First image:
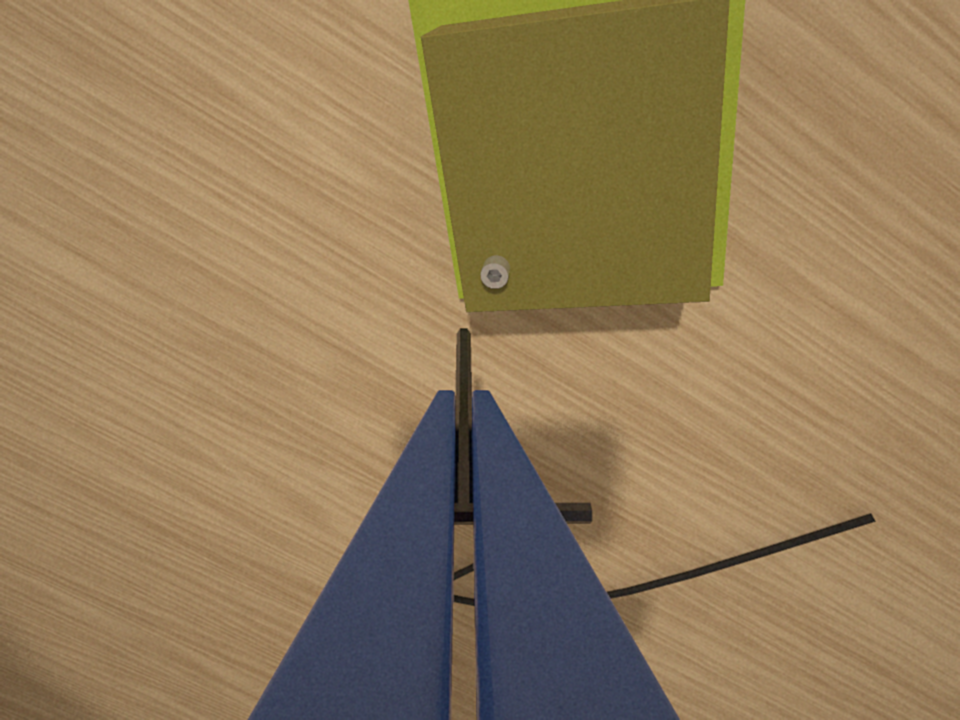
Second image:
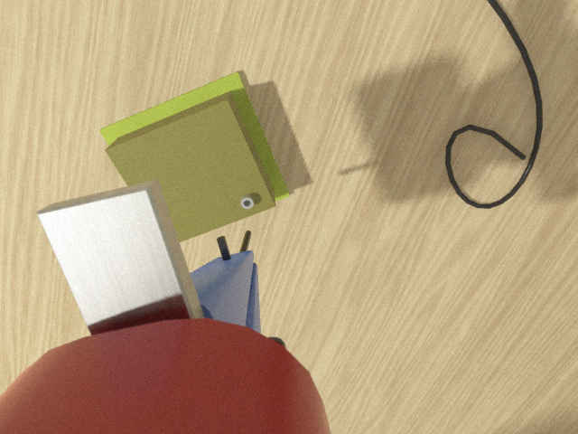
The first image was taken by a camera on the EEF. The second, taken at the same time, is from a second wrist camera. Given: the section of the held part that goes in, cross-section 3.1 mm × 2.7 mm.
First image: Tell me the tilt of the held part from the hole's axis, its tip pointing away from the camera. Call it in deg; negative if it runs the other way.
4
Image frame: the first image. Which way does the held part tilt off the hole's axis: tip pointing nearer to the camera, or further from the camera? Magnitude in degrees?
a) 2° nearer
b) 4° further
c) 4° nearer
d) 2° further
b
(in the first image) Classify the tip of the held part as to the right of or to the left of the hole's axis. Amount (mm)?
Left, 2.7 mm
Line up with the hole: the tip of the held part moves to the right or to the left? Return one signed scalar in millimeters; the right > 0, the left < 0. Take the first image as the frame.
2.7
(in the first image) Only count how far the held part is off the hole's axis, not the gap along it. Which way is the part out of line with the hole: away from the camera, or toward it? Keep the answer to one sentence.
It is out of line away from the camera.
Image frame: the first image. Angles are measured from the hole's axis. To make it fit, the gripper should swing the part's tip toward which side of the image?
Right
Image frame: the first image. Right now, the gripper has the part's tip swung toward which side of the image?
Left
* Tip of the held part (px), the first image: (463, 333)
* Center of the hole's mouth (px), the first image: (494, 275)
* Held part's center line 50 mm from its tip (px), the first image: (463, 501)
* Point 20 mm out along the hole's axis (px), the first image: (482, 315)
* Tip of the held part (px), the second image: (248, 233)
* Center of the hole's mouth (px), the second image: (247, 203)
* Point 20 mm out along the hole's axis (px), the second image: (246, 220)
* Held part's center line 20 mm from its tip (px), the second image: (244, 249)
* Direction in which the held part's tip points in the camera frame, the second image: [0.00, -0.31, 0.95]
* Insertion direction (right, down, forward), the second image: [-0.07, -0.46, 0.88]
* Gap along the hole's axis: 27.4 mm
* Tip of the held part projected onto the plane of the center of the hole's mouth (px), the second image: (249, 207)
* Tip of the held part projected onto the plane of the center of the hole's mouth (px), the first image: (482, 276)
